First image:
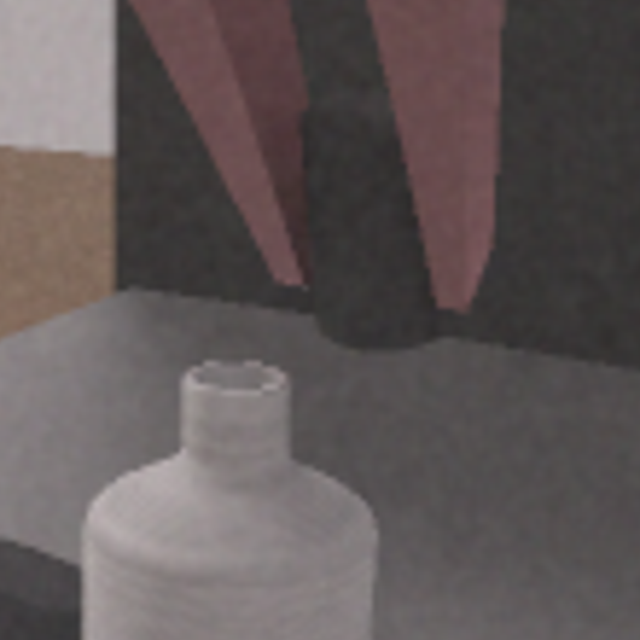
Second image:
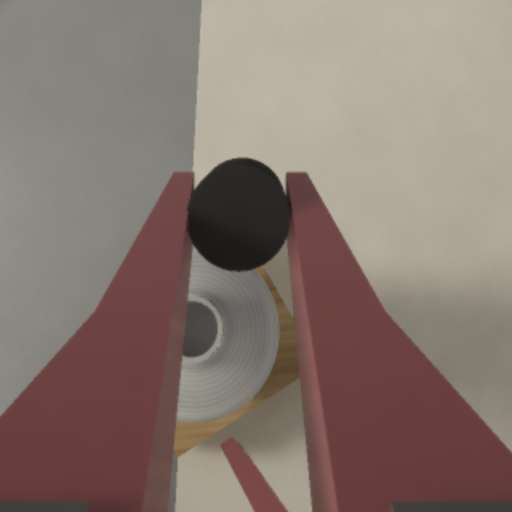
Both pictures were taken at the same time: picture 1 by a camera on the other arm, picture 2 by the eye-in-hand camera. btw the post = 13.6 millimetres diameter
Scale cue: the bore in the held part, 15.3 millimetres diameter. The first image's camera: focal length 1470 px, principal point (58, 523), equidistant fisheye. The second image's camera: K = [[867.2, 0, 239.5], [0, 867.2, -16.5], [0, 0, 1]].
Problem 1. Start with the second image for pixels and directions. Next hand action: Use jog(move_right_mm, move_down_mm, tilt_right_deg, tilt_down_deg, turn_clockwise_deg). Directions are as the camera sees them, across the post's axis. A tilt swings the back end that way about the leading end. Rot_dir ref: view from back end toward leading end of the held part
jog(-10.7, 25.8, 1, -14, 0)
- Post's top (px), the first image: (236, 376)
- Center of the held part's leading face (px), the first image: (385, 320)
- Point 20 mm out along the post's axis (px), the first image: (240, 222)
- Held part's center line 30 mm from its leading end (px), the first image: (372, 117)
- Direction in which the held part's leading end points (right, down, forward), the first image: [0.15, 0.82, 0.55]
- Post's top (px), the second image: (191, 328)
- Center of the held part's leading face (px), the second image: (242, 201)
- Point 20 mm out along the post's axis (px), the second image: (185, 327)
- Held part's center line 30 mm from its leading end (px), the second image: (238, 217)
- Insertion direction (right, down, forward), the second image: [0.00, 0.38, 0.92]
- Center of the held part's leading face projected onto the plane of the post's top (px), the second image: (242, 204)
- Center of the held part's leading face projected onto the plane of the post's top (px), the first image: (383, 342)
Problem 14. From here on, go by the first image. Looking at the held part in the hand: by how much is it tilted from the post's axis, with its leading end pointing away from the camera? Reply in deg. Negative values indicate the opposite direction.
+12
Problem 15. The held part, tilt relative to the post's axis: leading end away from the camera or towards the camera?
Away
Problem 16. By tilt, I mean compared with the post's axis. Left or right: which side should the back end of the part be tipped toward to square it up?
Right
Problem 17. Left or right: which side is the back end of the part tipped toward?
Left
